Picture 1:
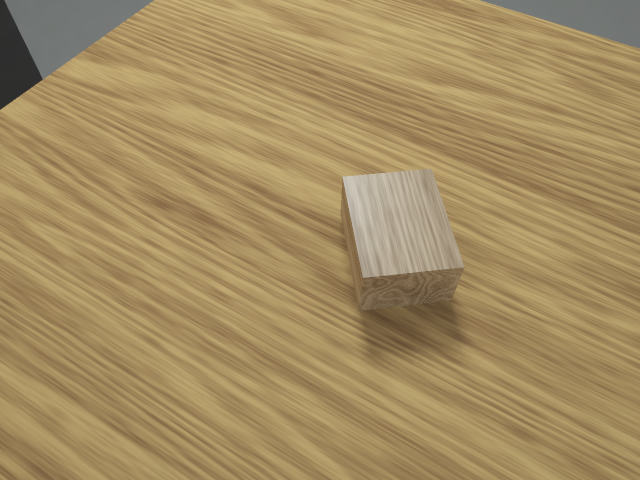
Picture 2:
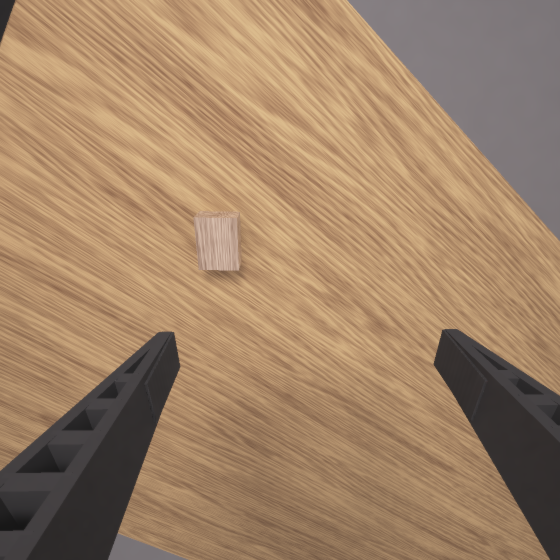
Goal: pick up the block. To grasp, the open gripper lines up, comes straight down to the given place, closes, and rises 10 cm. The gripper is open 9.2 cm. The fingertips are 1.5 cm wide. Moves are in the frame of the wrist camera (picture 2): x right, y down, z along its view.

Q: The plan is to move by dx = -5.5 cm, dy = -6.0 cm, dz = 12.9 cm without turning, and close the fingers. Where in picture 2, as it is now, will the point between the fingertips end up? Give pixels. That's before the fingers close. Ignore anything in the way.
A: [220, 234]

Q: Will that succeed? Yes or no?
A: Yes

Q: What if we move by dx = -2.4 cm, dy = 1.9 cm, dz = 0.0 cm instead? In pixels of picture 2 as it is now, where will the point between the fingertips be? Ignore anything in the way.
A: [240, 401]

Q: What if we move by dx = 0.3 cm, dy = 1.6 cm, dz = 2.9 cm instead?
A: [308, 369]

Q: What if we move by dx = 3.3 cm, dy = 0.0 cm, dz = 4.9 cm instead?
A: [363, 327]

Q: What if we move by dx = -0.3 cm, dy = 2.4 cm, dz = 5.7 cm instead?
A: [291, 370]
